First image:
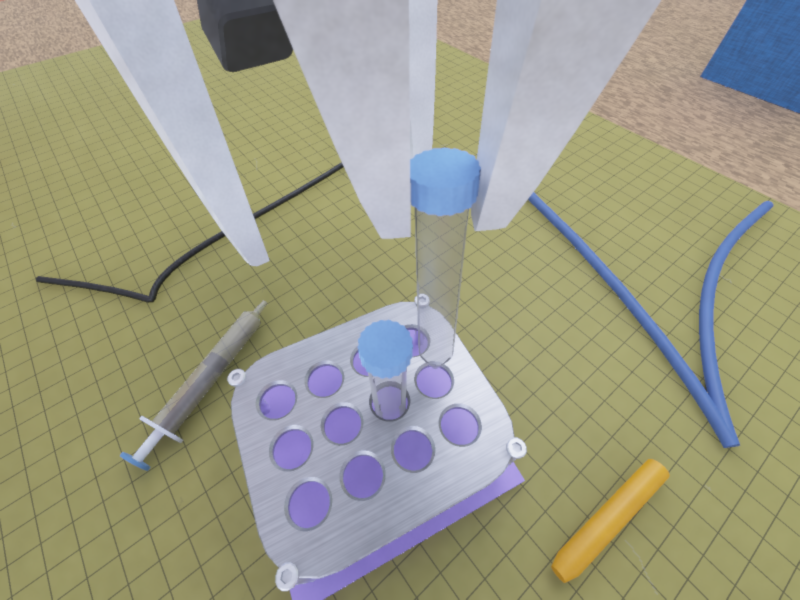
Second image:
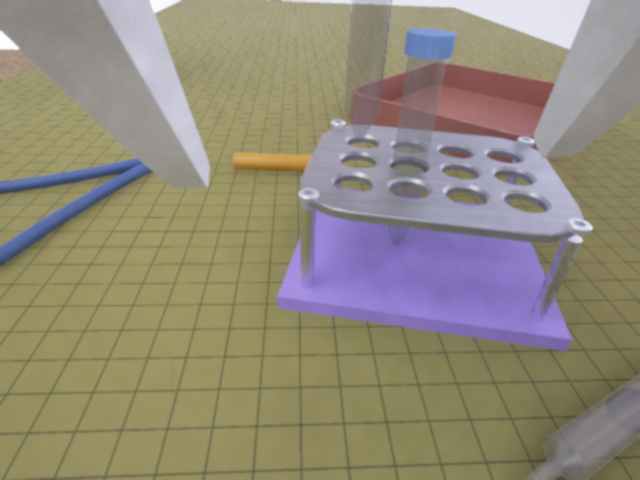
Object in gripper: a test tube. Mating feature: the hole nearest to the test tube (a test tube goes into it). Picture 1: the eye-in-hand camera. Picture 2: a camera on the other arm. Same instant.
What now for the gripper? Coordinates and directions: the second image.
Swing the test tube's top 5° away from the camera, pivoting on its lower end. Shift the test tube 1 mm right and 1 mm away from the camera. Then slide it straight in.
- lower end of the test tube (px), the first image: (435, 365)
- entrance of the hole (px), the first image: (434, 379)
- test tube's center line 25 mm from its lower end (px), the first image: (436, 326)
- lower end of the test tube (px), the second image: (359, 138)
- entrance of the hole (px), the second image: (359, 159)
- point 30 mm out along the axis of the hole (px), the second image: (366, 78)
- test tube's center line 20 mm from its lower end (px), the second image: (364, 83)
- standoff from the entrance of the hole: 9 mm
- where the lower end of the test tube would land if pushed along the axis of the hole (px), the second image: (357, 161)
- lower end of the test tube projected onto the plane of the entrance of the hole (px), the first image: (433, 375)
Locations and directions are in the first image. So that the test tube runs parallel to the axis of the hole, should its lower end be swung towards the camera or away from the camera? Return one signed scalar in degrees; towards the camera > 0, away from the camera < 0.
-4
